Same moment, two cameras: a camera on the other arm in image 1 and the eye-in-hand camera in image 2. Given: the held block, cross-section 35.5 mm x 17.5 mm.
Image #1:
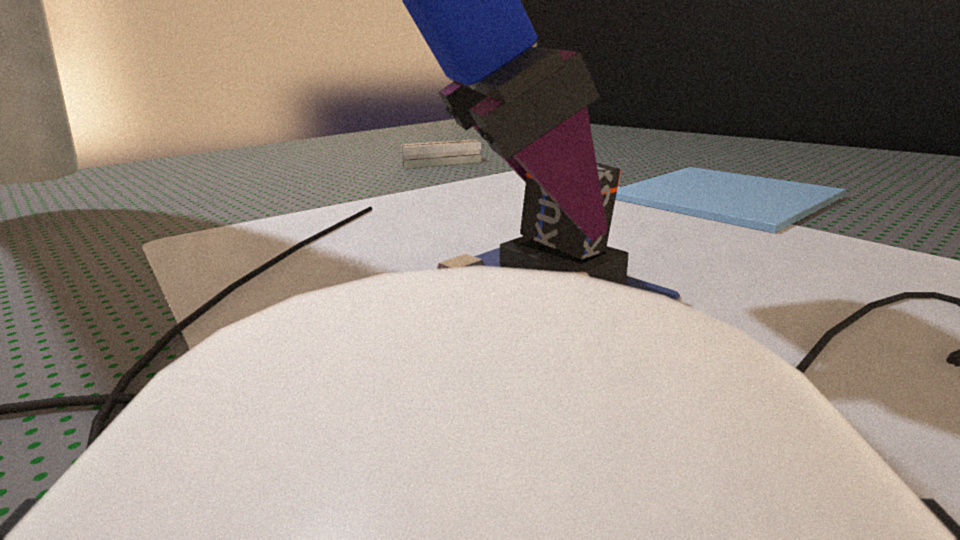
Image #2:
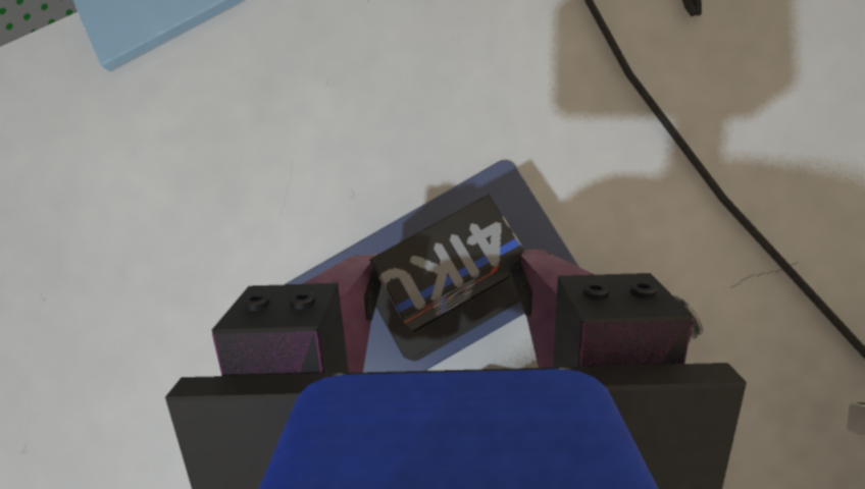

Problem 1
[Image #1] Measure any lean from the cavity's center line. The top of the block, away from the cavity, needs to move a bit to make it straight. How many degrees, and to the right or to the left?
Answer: 6° to the left
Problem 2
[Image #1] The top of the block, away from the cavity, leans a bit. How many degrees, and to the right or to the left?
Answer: 6° to the right
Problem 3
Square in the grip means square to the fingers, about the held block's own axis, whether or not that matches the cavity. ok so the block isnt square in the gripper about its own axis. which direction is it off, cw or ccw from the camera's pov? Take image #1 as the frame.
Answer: ccw
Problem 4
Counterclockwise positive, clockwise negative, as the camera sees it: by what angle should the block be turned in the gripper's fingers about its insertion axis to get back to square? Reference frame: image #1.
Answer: -28°
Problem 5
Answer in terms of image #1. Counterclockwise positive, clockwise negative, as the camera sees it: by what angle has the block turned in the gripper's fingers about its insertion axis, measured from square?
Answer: 28°
